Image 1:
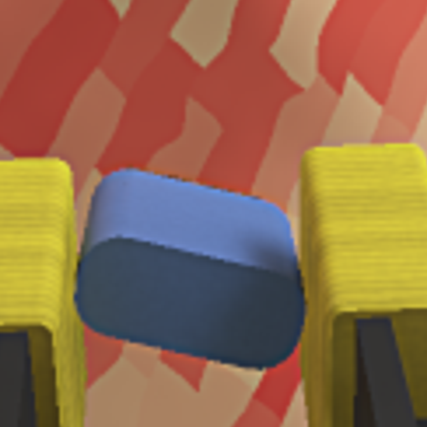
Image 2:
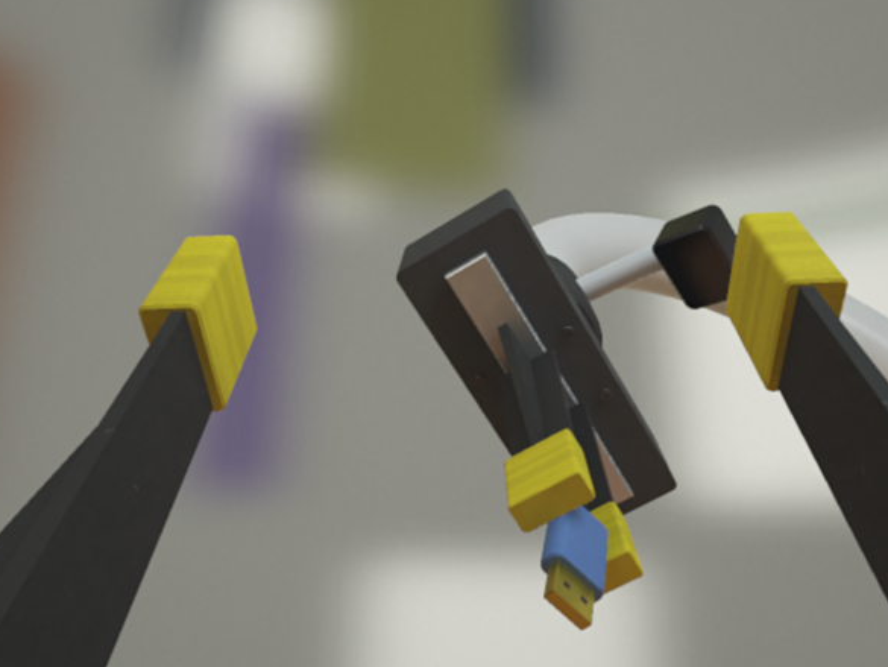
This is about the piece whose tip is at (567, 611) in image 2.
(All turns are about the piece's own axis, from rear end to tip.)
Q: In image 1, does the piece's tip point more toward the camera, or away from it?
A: away
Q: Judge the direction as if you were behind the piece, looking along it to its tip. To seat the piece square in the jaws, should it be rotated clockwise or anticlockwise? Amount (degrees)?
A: 16 deg anticlockwise
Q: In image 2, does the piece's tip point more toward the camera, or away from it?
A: toward
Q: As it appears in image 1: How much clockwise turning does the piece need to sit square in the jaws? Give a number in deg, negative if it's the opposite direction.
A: -16
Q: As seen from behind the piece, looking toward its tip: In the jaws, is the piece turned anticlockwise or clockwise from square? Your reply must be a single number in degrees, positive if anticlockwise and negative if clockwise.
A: -16
